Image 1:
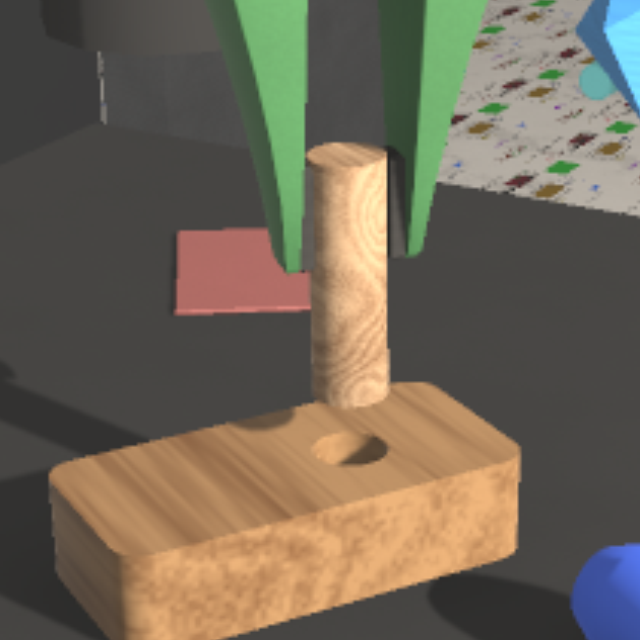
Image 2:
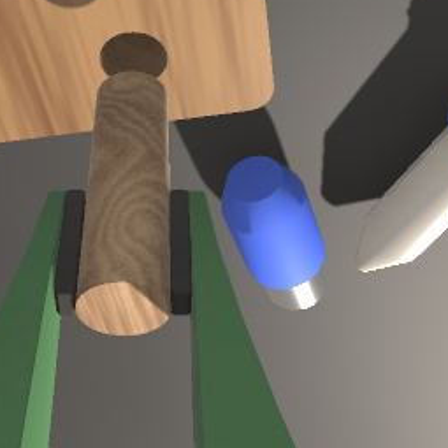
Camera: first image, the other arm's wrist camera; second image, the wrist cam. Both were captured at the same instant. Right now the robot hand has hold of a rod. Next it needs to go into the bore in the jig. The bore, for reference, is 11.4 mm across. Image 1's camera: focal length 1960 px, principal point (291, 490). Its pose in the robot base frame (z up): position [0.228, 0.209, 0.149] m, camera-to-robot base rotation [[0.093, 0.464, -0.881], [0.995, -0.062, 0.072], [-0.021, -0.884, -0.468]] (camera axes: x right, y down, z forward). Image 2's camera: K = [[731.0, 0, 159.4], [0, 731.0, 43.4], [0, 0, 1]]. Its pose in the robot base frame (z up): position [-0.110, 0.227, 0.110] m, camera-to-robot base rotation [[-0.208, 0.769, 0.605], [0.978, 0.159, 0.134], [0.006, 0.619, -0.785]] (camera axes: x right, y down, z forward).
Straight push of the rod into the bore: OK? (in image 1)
Yes. It's lined up and straight, so guide it straight in.
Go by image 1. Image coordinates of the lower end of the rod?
(350, 391)
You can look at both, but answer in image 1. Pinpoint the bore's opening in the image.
(350, 448)
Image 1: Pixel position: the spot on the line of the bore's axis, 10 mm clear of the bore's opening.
(349, 388)
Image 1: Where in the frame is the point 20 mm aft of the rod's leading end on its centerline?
(348, 264)
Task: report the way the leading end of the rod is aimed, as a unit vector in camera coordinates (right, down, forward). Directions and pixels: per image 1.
[0.03, 0.88, 0.47]
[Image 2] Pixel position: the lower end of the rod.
(132, 98)
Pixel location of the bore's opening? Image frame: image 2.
(133, 59)
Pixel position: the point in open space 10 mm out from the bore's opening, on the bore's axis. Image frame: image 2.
(132, 100)
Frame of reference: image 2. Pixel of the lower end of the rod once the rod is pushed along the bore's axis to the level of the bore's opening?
(133, 59)
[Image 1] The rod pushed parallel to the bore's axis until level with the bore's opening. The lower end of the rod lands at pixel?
(350, 449)
